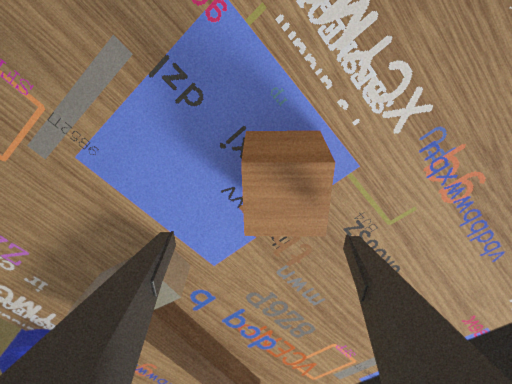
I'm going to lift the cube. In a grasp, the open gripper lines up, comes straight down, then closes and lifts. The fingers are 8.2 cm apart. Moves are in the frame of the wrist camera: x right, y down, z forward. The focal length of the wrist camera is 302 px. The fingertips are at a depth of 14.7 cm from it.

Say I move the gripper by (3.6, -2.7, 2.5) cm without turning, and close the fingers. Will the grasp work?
No.
